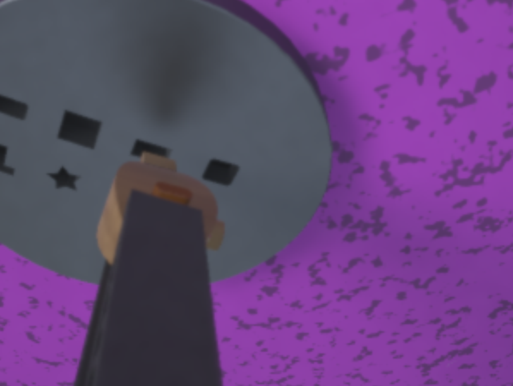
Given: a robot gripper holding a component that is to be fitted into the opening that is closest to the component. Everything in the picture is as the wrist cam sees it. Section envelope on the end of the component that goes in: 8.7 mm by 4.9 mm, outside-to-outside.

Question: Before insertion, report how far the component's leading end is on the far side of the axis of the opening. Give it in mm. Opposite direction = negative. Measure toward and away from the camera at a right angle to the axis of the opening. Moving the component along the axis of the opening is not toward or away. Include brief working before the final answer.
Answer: Leading end at (156, 163), opening at (151, 152)
Gap along the axis ≈ 8.8 mm
Pushed straight in, it lands at (159, 140)
Its miss has a component of 12.7 px nearer to the camera
Scale that way ≈ 2.74 px/mm
Offset = 12.7 / 2.74 = 4.6 mm
Final answer: -4.6
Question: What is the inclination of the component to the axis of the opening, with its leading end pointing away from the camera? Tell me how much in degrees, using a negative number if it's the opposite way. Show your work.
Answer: Leading end at (156, 163)
10 mm back along its center line: (156, 186)
If it were straight, that would be at (153, 191)
The difference has a component of 4.9 px nearer to the camera
At about 2.83 px/mm, that's 4.9 / 2.83 = 1.7 mm
Its back end leans asin(1.7 / 10) = 10° that way, so its leading end points further from the camera
Final answer: 10
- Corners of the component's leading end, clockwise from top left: (144, 151), (175, 160), (169, 174), (138, 166)
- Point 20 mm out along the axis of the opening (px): (143, 206)
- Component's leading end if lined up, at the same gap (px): (147, 174)
